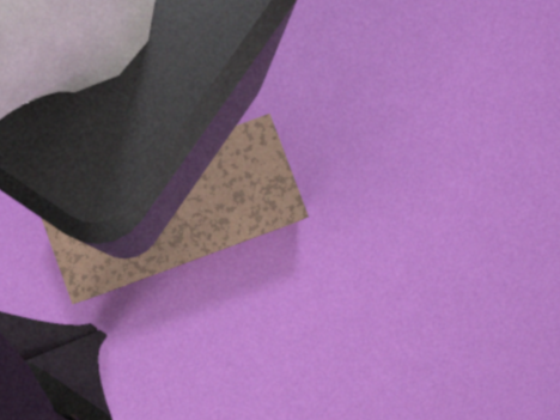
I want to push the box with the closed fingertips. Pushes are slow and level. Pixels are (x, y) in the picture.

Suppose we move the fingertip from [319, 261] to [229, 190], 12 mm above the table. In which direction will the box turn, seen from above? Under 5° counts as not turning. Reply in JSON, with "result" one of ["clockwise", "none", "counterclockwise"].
{"result": "counterclockwise"}

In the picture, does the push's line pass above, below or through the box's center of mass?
Above it
